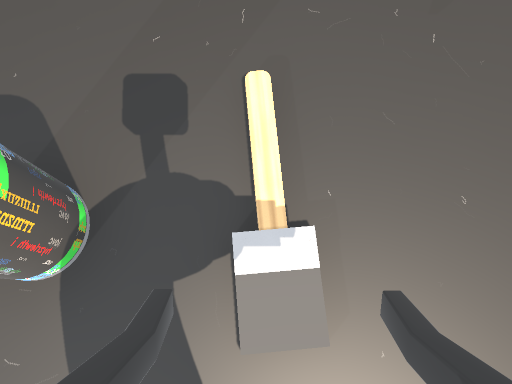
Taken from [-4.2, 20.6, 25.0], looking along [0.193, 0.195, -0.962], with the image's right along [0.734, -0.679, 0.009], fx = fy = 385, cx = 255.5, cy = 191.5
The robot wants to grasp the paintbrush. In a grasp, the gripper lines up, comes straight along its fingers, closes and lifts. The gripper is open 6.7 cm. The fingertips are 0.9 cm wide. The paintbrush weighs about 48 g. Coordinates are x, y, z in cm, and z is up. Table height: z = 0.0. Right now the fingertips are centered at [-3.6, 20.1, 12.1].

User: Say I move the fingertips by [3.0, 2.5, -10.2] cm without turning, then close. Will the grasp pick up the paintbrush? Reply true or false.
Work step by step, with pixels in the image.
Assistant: Open fingertips: [218, 235] and [328, 236]
Their height above the table: 1.9 cm
Way in: clear.
Between the pads: nothing. They close 0.4 cm short of it.
Answer: false
